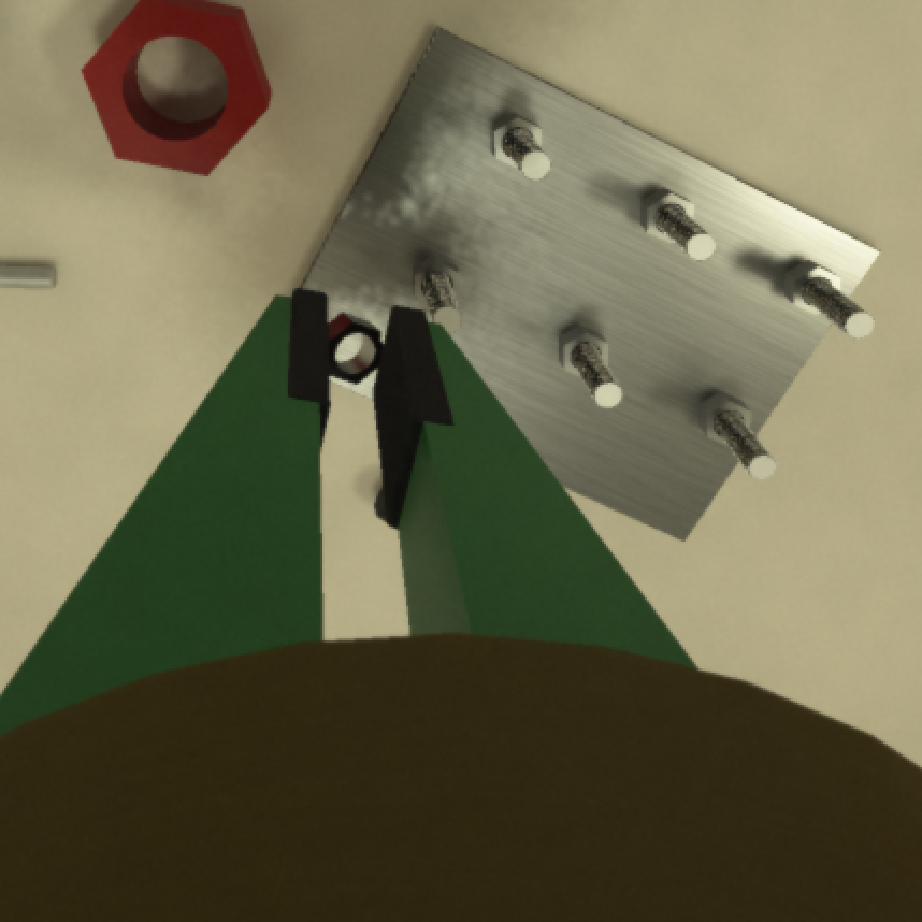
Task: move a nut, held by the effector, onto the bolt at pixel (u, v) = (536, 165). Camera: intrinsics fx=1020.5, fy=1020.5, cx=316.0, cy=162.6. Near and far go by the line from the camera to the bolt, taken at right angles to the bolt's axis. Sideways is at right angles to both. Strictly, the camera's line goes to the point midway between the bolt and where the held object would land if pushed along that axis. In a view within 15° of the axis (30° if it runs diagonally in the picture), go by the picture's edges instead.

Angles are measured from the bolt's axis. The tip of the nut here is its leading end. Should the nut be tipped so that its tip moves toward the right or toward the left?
Its tip should move toward the right.
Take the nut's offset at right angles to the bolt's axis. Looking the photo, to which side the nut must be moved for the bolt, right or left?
Right
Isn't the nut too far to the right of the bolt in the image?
No
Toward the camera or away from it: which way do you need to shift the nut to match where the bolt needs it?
Toward
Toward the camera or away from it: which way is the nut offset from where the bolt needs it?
Away
